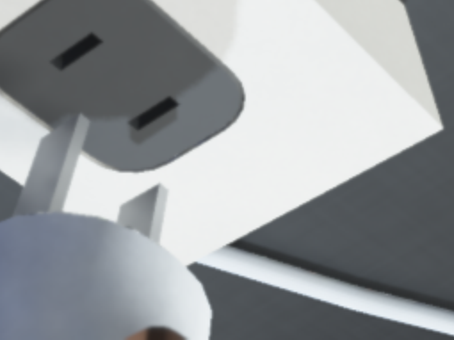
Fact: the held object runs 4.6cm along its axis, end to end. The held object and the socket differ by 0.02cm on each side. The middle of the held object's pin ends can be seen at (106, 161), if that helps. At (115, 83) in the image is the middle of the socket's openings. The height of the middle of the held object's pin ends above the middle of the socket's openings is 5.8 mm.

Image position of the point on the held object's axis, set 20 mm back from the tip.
(62, 325)
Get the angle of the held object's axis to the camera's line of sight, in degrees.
47.6°
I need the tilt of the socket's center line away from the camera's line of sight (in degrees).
44.8°
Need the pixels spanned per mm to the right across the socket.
8.8
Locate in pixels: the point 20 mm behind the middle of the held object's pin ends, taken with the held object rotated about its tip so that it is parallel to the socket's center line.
(87, 334)
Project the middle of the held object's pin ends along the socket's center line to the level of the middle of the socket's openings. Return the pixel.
(110, 122)
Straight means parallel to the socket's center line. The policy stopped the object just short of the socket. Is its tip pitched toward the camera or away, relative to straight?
Its tip is pitched away from the camera.
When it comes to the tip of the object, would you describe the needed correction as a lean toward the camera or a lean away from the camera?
Toward
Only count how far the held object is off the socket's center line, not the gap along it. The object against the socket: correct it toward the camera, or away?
toward the camera
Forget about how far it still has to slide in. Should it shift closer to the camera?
Yes
